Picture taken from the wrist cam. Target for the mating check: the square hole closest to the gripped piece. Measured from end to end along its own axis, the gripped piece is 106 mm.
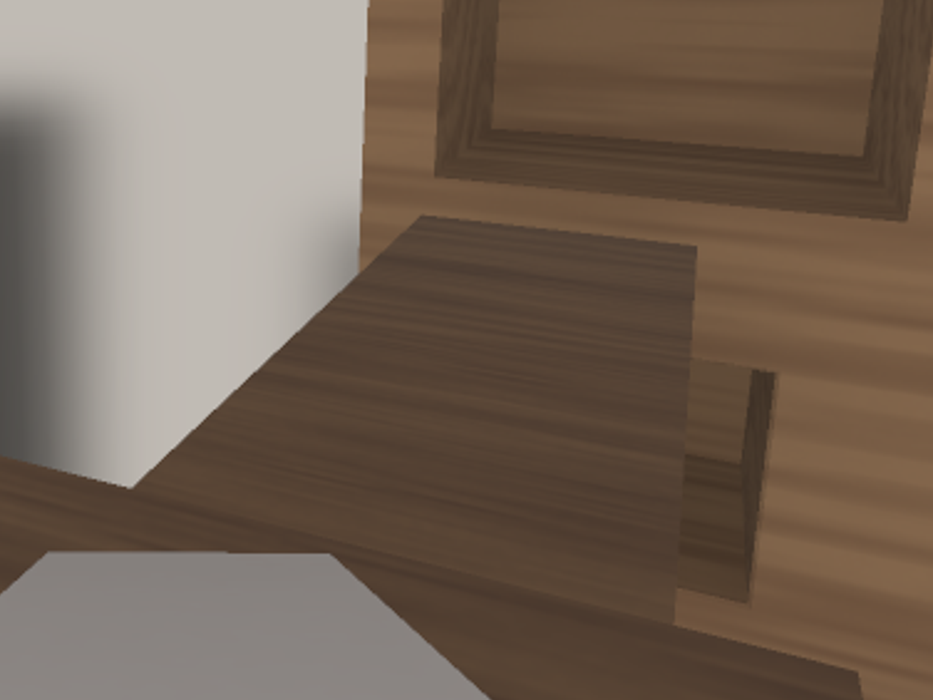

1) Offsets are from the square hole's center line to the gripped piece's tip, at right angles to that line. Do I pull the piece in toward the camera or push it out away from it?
Push it out away from the camera, 14.1 mm.
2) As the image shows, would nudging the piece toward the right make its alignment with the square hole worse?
No
